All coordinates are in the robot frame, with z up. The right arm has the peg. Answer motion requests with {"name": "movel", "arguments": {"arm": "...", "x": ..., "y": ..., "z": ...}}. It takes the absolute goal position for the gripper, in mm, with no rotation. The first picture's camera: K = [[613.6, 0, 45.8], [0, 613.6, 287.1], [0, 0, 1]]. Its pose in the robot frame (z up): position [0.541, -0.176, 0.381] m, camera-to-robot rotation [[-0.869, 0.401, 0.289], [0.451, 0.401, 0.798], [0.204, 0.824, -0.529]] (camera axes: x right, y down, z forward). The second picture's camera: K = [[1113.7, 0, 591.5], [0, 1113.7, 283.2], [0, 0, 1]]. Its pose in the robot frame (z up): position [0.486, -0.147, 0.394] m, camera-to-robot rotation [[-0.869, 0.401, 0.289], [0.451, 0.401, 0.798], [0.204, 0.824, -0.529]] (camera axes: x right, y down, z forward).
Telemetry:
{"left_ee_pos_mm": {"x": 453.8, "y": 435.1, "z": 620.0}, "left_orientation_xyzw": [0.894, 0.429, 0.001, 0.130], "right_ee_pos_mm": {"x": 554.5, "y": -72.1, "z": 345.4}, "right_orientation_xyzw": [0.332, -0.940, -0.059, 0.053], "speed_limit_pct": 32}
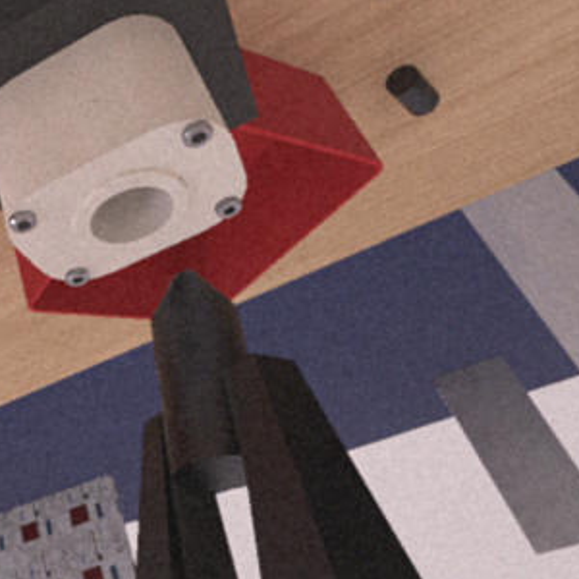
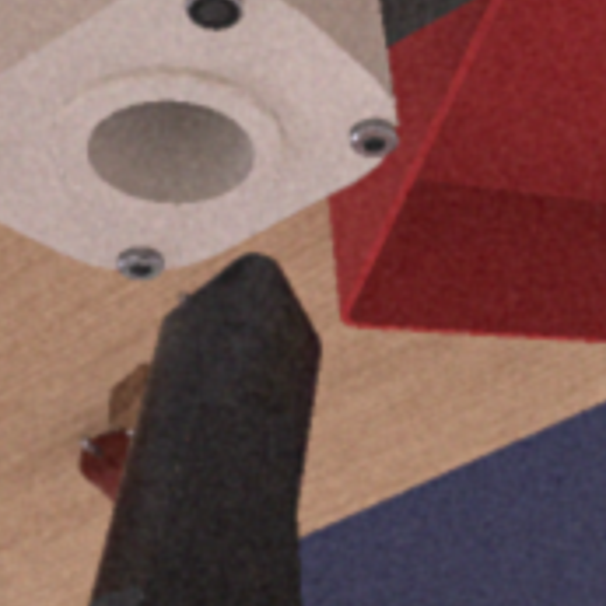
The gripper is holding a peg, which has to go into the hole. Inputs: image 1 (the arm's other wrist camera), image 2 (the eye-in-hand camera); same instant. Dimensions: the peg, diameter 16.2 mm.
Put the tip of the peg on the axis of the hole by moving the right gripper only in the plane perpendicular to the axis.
{"name": "movel", "arguments": {"arm": "right", "x": 559.2, "y": -79.4, "z": 345.4}}

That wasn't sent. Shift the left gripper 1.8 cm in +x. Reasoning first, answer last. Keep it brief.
Now at {"x": 453.8, "y": 435.1, "z": 620.0}
Move by {"x": 18.0, "y": 0.0, "z": 0.0}
x: 453.8 + 18.0 = 471.8
y: 435.1 + 0.0 = 435.1
z: 620.0 + 0.0 = 620.0
So: {"name": "movel", "arguments": {"arm": "left", "x": 471.8, "y": 435.1, "z": 620.0}}
